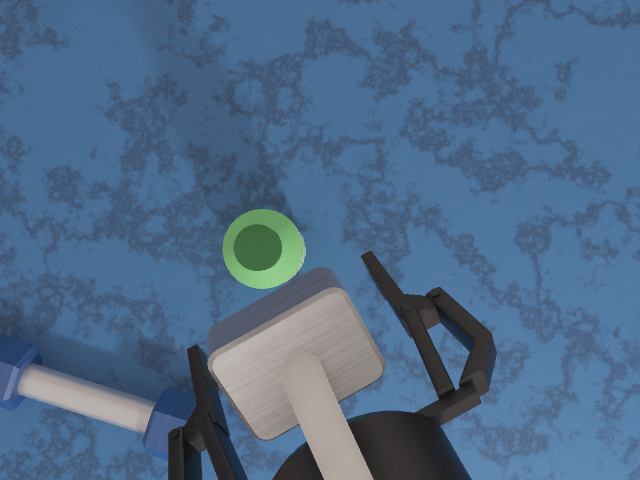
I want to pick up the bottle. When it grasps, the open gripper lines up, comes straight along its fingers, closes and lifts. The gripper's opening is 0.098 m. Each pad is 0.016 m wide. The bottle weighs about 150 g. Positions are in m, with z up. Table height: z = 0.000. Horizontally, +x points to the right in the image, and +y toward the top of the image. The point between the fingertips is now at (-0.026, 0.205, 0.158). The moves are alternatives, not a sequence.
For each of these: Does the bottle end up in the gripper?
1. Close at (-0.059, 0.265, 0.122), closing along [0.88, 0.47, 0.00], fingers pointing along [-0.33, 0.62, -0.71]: No
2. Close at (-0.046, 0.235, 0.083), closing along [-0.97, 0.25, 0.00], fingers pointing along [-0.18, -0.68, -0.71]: Yes
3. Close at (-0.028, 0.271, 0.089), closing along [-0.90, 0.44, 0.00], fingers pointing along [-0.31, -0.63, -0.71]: No
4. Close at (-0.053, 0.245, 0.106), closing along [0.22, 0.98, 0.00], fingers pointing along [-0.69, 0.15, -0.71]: Yes
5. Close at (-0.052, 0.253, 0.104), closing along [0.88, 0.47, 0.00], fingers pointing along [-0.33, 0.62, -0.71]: Yes
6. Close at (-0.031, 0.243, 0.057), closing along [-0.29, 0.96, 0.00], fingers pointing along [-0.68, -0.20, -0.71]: Yes
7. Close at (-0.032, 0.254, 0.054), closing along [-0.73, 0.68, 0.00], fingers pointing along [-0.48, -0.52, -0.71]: No
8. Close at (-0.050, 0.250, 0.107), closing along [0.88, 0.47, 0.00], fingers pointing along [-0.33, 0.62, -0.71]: Yes
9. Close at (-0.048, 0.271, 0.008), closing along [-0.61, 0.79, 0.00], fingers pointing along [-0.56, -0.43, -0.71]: No
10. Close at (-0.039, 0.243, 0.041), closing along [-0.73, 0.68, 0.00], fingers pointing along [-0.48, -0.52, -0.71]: Yes
